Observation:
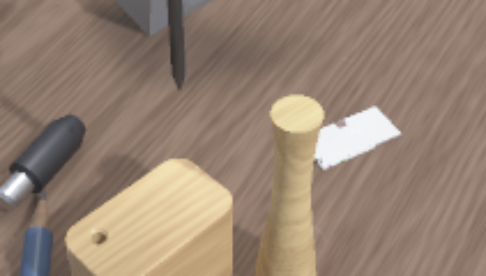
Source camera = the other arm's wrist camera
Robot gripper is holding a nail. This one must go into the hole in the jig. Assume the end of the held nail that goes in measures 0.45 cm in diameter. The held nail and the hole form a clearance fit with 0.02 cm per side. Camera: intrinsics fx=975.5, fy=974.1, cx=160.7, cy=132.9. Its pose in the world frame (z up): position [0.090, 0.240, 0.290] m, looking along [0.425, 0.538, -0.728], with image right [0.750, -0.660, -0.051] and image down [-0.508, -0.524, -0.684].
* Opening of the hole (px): (98, 236)
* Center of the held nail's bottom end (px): (179, 90)
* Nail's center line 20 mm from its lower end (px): (176, 40)
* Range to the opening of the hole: 31.6 cm
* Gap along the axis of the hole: 32.5 mm
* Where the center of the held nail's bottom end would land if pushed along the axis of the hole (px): (183, 158)

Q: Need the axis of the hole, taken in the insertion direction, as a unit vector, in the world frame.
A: [0.00, 0.00, -1.00]

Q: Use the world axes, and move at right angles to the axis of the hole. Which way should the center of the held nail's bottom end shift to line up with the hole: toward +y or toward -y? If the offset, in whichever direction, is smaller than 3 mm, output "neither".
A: -y

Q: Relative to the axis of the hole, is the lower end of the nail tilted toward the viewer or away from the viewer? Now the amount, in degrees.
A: 3.8° toward

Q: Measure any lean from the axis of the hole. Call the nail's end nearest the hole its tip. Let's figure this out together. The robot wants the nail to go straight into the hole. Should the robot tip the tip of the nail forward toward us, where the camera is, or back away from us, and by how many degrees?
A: Back away from us, 3.8 degrees.

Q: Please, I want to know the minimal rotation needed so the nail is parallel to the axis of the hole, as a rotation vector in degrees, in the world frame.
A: [3, -2, 0]

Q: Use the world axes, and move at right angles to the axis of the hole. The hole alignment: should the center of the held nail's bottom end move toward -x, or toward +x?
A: -x

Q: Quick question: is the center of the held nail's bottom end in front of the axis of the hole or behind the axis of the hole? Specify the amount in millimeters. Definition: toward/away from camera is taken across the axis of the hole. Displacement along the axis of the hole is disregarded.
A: 29.9 mm behind
